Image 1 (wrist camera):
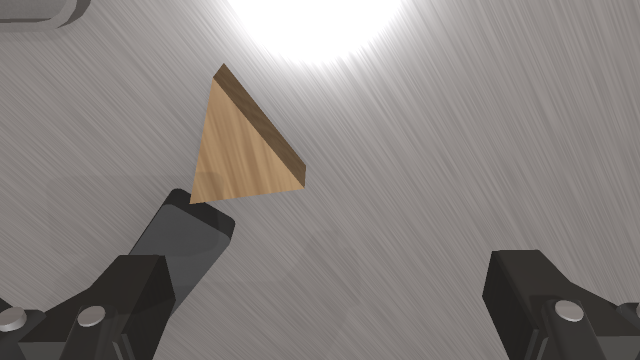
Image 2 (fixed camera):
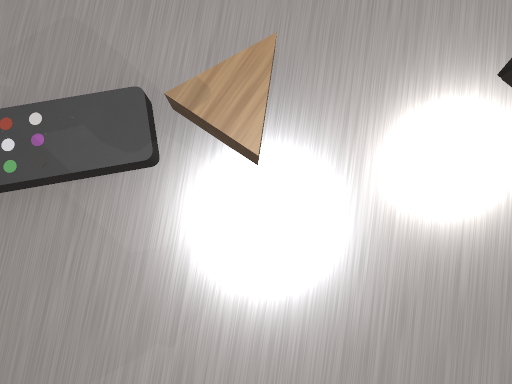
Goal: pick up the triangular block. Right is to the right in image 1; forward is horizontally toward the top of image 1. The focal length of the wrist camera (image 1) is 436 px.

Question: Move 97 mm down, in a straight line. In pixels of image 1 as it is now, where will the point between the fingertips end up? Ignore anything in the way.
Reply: [325, 120]

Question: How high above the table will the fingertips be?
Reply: 40 mm

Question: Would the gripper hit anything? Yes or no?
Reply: No
